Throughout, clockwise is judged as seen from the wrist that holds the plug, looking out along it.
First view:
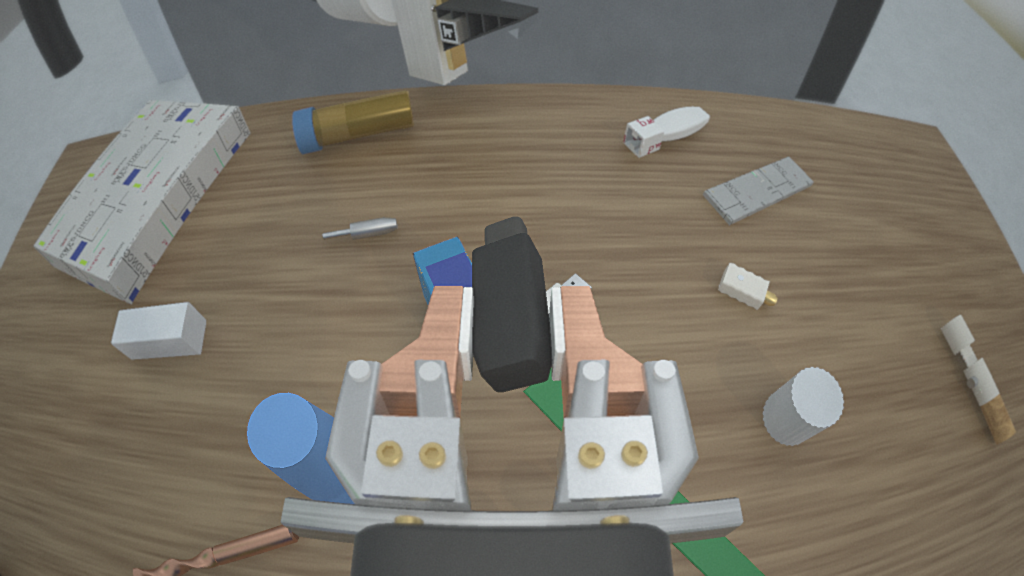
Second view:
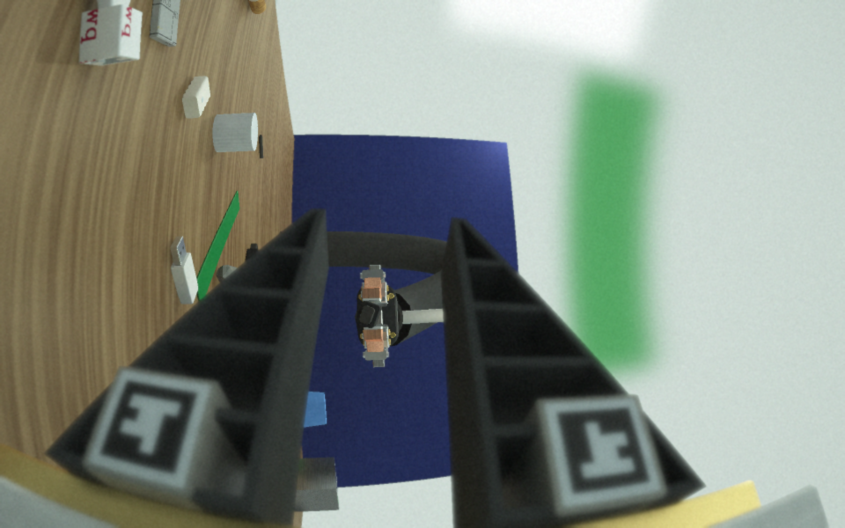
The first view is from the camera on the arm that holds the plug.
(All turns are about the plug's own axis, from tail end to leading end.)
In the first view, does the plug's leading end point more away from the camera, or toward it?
away
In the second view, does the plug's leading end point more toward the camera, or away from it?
toward
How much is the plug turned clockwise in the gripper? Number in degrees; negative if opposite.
-23
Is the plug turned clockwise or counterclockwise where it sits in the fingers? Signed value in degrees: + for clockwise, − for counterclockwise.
-23
